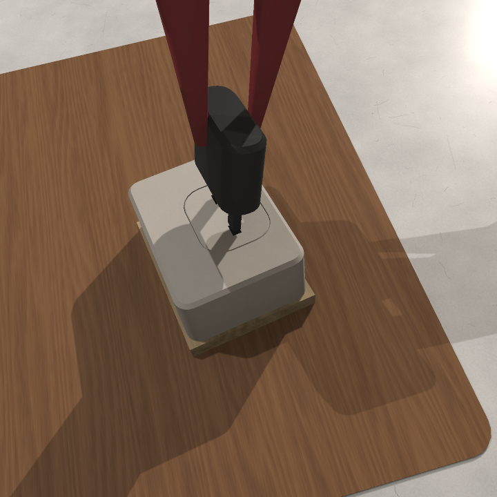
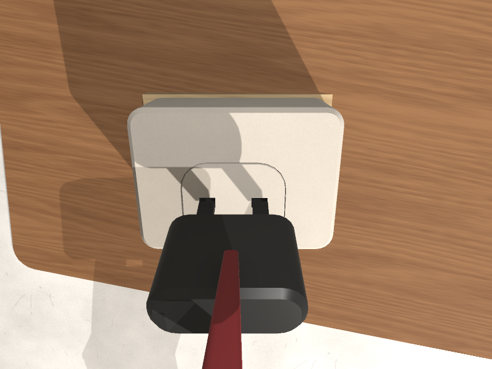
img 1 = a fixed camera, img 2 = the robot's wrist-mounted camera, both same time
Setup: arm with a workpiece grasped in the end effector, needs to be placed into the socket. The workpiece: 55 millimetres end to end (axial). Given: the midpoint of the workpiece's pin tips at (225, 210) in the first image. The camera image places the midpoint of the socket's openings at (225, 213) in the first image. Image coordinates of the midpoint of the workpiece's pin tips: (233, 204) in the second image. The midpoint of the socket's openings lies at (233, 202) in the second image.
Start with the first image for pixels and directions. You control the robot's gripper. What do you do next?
Tilt the workpiece's back end 10.2° left and 2.5° toward the camera, pivoting on its tip. Then push it straight in.
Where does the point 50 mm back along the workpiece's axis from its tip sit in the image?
(228, 124)
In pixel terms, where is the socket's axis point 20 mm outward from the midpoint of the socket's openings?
(219, 184)
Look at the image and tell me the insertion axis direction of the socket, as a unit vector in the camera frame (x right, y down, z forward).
[0.11, 0.59, 0.80]
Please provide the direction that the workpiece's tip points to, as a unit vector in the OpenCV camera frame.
[-0.06, 0.65, 0.76]
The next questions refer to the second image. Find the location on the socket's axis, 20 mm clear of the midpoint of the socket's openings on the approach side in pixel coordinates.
(231, 224)
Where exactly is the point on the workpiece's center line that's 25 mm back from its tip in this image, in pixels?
(231, 245)
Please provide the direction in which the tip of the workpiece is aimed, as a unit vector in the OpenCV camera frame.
[0.00, -0.52, 0.85]
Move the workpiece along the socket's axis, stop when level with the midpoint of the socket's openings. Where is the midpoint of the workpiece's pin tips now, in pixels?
(233, 202)
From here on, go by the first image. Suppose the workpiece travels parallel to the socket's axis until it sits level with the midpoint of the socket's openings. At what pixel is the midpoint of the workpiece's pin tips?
(225, 213)
